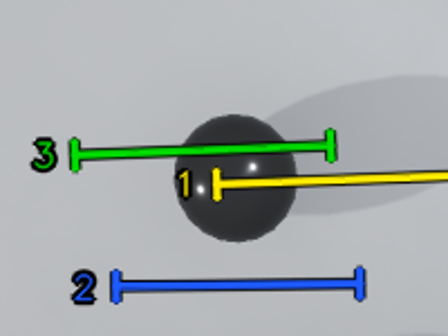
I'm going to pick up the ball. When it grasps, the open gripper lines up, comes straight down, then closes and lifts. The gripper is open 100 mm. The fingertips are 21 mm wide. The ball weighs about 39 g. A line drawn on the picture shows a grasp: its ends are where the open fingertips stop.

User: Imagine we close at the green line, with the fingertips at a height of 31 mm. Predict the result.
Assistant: It's held firmly, and lifts cleanly.
